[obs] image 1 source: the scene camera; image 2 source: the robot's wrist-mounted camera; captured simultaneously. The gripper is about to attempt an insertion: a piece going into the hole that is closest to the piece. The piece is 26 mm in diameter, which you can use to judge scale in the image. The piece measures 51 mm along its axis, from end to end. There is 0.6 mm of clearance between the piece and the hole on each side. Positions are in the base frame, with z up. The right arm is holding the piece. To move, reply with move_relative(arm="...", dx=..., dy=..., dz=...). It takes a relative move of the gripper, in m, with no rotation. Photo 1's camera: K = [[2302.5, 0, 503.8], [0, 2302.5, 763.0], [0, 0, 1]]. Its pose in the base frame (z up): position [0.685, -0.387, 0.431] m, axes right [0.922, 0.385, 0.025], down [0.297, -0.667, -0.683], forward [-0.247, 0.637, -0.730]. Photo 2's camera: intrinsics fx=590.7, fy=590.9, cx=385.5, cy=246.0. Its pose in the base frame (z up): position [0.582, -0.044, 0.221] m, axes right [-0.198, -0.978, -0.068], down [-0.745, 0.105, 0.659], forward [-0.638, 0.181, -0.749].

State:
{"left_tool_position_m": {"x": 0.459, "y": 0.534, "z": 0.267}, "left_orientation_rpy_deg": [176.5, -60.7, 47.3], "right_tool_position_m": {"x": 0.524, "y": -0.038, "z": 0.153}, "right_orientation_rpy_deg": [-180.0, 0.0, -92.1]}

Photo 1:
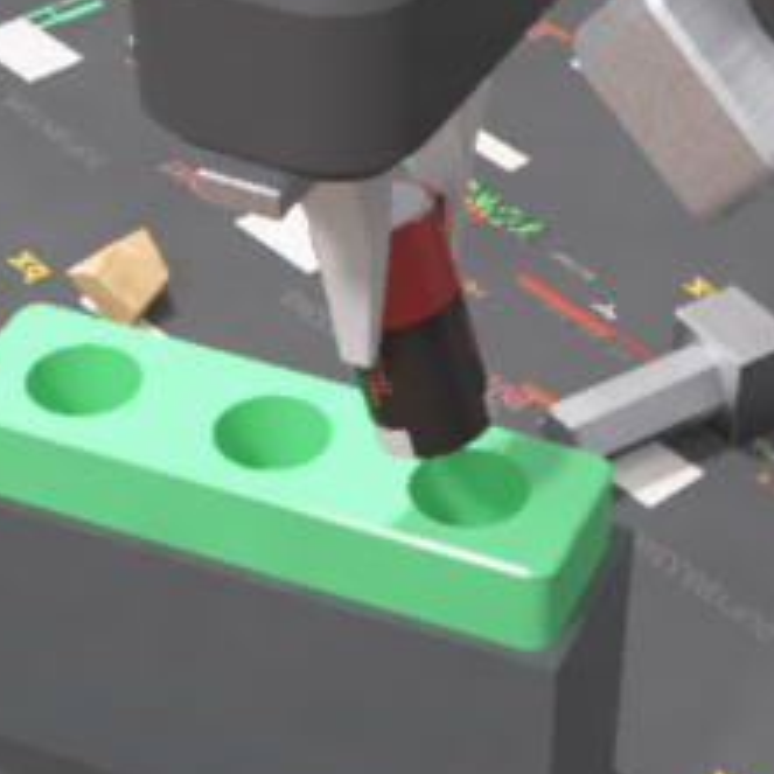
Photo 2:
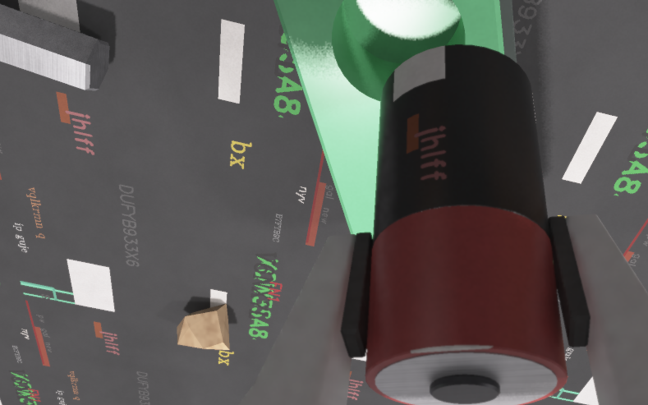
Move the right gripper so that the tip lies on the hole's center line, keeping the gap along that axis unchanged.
move_relative(arm="right", dx=0.003, dy=0.011, dz=0.000)

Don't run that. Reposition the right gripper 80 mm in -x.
move_relative(arm="right", dx=-0.080, dy=0.000, dz=0.000)

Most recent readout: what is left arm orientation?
[176.5, -60.7, 47.3]
